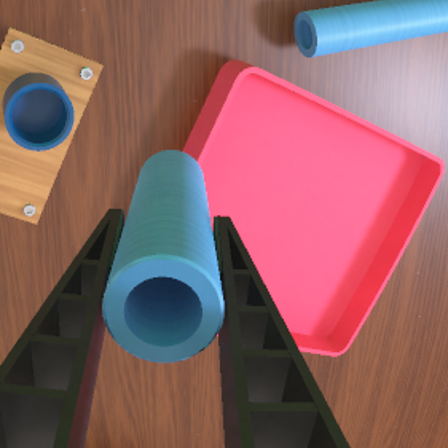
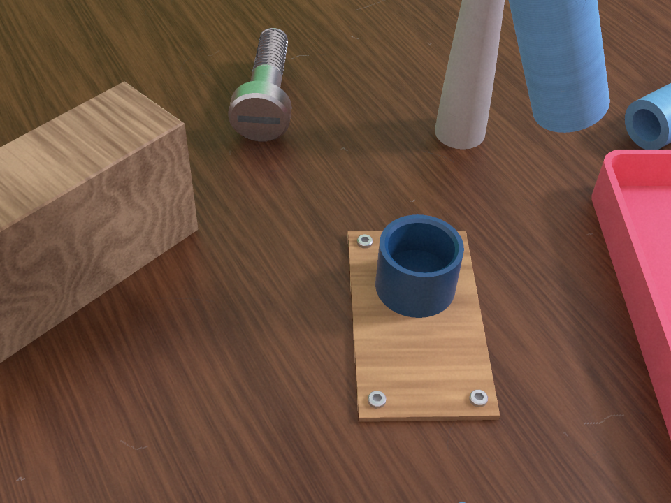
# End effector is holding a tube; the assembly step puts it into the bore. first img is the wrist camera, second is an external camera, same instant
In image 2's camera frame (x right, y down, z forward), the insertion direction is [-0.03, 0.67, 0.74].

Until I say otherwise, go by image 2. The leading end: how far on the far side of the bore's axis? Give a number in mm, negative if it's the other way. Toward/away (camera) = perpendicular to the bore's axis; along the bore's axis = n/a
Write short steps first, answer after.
Image 2: leading end at (570, 106), bore at (421, 244)
Image 1: leading end at (171, 182), bore at (39, 117)
Let g be the gap along the axis, d the offset away from image 2's camera, and s the offset to the right in image 2
s ≈ 32.4 mm
In image 2 it looks 42.9 mm out along the axis: 0.68 g + 0.73 d - 0.07 s = 42.9
In image 1 it looks 30.4 mm across the axis (right is positive): 0.86 d + 0.51 s = 30.4
Solving: g = 49.1 mm, d = 16.1 mm
So: +16.1
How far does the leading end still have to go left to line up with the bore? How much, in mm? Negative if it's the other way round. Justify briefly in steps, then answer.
Leading end at (570, 106), bore at (421, 244)
Gap along the axis ≈ 48.8 mm
Pushed straight in, it lands at (534, 230)
Its miss has a component of 106.6 px right
Scale that way ≈ 3.29 px/mm
Offset = 106.6 / 3.29 = 32.4 mm
So: +32.4
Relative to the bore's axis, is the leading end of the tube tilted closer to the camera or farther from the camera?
Farther
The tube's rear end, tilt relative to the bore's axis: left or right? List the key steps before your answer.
Leading end at (570, 106)
30 mm back along its center line: (555, 14)
If it were straight, that would be at (599, 8)
The difference has a component of 41.9 px left
At about 4.2 px/mm, that's 41.9 / 4.2 = 10.0 mm
Its rear end leans asin(10.0 / 30) = 19° that way, so its leading end points right
So: Left
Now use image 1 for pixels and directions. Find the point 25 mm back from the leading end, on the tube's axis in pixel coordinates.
(169, 204)
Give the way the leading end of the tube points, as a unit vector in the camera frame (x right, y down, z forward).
[-0.01, -0.16, 0.99]
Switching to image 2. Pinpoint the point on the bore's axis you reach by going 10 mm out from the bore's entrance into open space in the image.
(425, 222)
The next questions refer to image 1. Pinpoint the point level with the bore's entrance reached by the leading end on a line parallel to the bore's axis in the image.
(132, 135)
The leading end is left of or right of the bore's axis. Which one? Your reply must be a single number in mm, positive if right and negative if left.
+34.6
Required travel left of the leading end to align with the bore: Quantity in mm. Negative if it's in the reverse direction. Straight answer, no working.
+34.6
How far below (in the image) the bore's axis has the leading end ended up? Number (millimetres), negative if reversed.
+10.6
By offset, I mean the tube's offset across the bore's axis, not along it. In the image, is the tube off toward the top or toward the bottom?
Bottom
